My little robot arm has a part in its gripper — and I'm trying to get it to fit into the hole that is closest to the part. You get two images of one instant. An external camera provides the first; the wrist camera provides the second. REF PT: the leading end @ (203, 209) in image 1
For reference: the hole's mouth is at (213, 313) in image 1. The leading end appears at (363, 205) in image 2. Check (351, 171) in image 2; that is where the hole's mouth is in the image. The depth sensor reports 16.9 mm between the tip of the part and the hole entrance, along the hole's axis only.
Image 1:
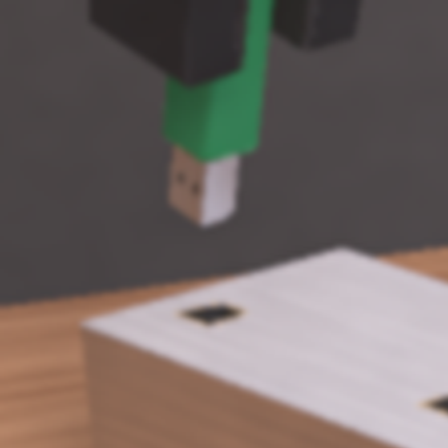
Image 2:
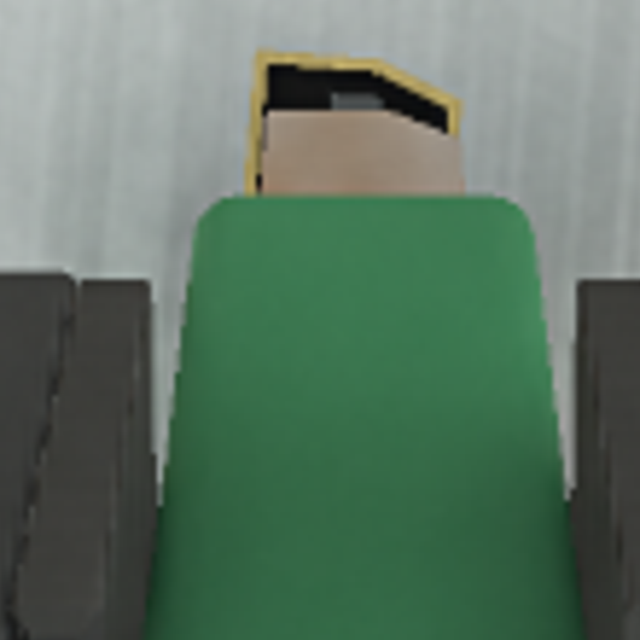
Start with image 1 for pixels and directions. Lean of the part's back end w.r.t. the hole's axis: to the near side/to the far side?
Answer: Near side
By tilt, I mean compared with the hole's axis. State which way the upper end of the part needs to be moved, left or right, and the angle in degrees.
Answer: Left, 9 degrees
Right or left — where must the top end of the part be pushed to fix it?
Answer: It must be pushed to the left.
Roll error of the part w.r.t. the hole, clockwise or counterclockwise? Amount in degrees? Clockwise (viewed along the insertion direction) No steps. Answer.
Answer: Counterclockwise, 5 degrees
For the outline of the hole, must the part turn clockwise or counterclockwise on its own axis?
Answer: Clockwise
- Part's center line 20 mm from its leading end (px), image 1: (213, 95)
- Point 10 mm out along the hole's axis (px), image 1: (207, 252)
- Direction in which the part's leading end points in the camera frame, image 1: [-0.17, 0.77, 0.61]
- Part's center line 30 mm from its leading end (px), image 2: (363, 609)
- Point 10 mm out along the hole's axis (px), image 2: (356, 193)
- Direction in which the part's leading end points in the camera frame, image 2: [0.00, -0.27, 0.96]
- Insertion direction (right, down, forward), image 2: [-0.03, 0.02, 1.00]
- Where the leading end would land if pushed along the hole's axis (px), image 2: (354, 165)
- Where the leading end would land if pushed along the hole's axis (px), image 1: (213, 313)
